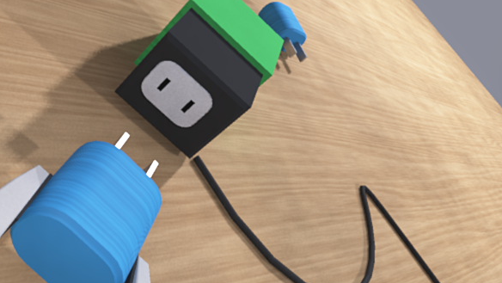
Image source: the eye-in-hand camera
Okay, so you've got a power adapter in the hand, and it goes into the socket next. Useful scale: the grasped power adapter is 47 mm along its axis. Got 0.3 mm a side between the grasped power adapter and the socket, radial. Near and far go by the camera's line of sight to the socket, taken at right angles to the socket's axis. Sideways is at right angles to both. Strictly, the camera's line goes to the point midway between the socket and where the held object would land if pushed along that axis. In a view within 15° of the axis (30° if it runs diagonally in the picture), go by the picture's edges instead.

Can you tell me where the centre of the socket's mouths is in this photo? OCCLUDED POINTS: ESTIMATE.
[175, 95]
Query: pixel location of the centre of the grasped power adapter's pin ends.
[136, 152]
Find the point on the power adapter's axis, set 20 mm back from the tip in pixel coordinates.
[110, 190]
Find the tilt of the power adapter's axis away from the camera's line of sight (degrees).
39 deg
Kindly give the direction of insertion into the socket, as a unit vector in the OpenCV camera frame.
[0.29, -0.44, 0.85]
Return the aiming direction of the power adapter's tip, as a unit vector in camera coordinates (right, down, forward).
[0.25, -0.40, 0.88]
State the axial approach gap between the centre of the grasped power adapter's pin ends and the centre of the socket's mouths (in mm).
39.1 mm
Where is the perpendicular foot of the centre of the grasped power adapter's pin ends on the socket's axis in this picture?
[136, 152]
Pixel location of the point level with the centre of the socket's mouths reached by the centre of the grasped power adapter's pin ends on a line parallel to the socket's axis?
[175, 95]
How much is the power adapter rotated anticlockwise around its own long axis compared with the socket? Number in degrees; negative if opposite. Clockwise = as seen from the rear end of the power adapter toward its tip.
-3
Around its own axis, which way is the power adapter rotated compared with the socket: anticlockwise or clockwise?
clockwise
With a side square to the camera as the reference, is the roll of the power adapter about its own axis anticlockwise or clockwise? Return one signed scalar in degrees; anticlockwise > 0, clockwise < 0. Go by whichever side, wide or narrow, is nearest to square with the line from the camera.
-13
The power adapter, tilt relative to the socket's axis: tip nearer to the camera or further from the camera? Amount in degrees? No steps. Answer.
further, 4 deg
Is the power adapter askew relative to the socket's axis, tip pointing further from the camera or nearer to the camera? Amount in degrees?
further, 4 deg
